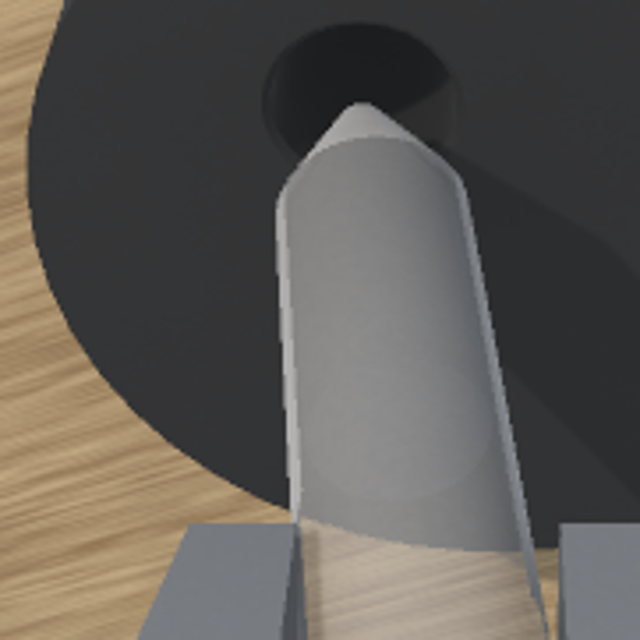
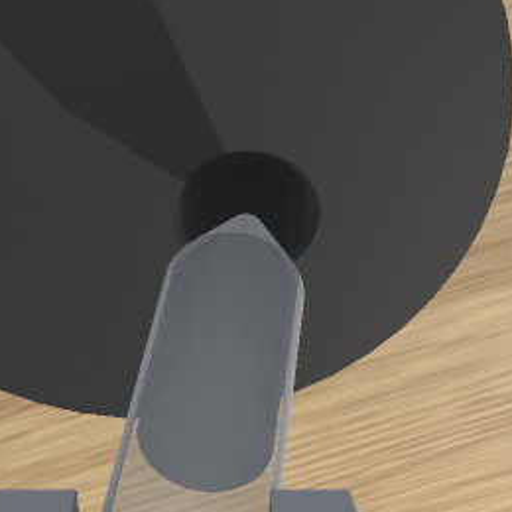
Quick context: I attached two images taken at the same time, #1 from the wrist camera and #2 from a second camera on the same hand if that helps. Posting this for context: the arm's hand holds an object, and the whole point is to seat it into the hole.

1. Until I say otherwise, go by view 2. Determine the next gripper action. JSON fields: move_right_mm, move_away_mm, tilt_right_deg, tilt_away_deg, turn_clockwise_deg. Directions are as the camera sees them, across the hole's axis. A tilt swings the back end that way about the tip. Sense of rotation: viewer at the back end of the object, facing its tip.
{"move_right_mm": 0.0, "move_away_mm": -0.3, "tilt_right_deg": 7, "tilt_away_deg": -1, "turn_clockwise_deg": 0}
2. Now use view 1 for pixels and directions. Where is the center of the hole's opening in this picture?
(363, 108)
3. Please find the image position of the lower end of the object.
(361, 123)
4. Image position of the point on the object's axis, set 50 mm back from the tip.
(411, 536)
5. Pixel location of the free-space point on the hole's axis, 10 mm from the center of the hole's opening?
(357, 175)
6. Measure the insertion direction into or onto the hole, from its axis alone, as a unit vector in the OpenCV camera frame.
[0.00, -0.60, 0.80]
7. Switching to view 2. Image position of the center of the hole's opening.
(246, 214)
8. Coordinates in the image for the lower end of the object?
(246, 228)
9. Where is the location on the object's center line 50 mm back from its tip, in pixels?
(191, 511)
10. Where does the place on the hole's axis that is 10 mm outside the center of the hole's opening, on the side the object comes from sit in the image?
(247, 258)
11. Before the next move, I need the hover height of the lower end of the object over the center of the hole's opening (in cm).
0.27 cm
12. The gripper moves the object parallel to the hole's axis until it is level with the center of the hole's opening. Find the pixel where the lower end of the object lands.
(246, 216)
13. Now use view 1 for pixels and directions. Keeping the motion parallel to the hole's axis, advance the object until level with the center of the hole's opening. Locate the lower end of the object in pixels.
(363, 105)
